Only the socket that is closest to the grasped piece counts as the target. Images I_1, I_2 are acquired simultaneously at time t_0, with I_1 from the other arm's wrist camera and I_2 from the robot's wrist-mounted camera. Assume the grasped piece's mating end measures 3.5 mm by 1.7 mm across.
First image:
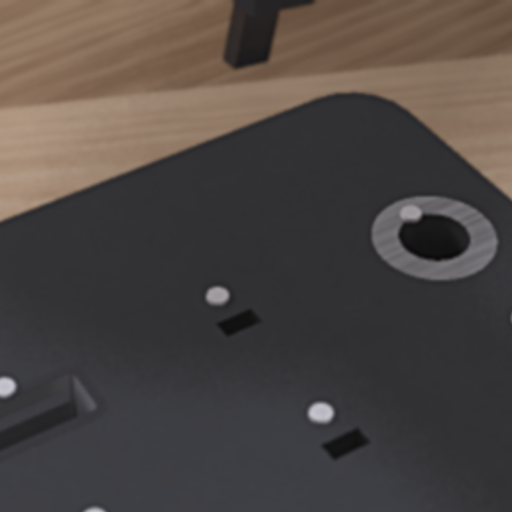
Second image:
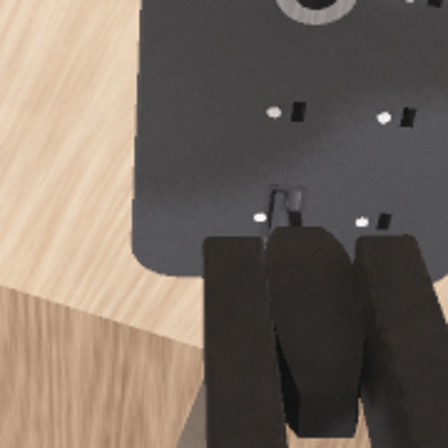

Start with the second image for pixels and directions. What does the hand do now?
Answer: Tilt the grasped piece's tail end 11 deg to the far side, pivoting on its tip. Roll it 4 deg clockwise, as seen from its tail end. Shift the grasped piece 3 mm right and 2 mm to the far side. Then slide it straight in.
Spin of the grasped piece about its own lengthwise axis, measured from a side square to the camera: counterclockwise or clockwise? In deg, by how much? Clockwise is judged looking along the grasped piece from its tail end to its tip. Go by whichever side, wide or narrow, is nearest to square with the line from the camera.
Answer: Can't tell exactly from this view: probably between 24 deg clockwise and 9 deg counterclockwise. I'd look again from closer, or from another side.
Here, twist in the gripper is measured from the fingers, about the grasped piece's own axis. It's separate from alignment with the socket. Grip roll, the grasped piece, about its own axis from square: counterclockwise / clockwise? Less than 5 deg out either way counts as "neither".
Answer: neither
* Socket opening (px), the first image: (239, 322)
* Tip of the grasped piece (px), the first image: (245, 61)
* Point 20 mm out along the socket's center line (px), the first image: (248, 144)
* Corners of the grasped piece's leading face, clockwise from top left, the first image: (221, 60), (256, 53), (268, 63), (234, 70)
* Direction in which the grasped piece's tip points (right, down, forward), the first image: [-0.13, 0.66, 0.74]
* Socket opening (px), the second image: (298, 112)
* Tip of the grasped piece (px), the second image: (293, 221)
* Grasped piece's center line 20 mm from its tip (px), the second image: (310, 321)
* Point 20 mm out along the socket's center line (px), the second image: (312, 203)
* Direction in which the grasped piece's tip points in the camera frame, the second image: [0.01, -0.37, 0.93]
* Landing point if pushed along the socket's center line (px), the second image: (278, 103)
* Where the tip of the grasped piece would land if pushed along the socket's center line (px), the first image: (234, 295)
